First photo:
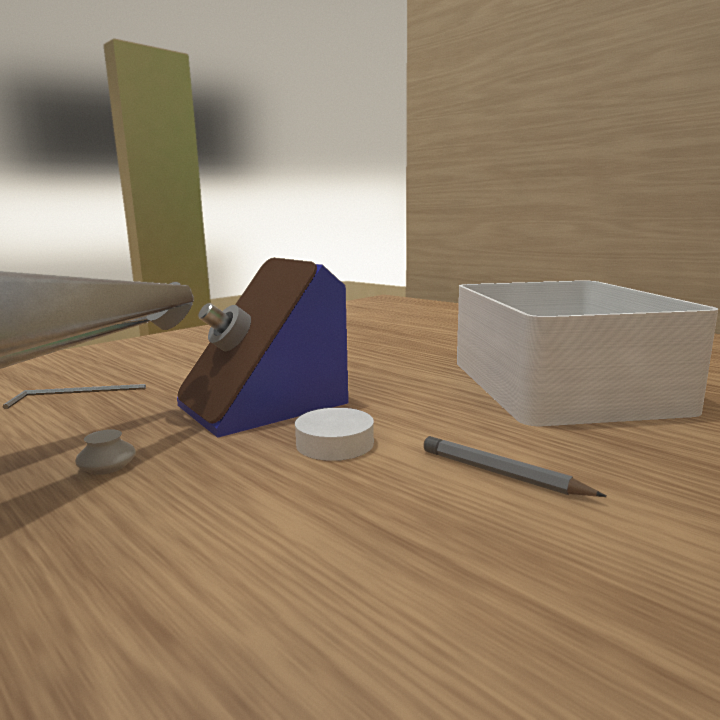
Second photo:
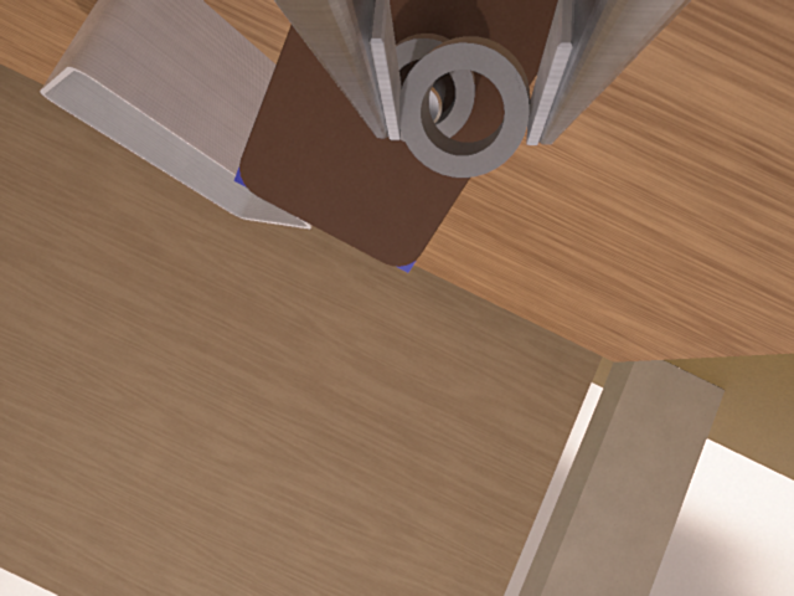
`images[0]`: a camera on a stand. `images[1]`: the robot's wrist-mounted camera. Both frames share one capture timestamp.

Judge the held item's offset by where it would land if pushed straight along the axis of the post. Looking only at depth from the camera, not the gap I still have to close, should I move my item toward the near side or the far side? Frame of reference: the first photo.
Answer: Toward the near side.
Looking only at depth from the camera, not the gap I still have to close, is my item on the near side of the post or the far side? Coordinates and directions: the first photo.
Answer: It's on the far side.
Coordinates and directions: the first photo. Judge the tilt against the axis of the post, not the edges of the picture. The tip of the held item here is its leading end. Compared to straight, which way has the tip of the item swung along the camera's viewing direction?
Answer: Away from the camera
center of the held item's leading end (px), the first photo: [176, 311]
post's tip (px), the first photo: [204, 310]
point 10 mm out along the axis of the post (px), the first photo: [190, 300]
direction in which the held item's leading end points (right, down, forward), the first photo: [0.54, 0.52, 0.66]
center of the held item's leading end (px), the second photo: [467, 103]
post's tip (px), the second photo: [418, 107]
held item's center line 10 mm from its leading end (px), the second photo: [462, 114]
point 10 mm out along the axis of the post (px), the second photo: [414, 117]
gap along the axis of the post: 10.1 mm
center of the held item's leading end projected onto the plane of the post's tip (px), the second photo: [468, 93]
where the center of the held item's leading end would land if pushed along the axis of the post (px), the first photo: [190, 320]
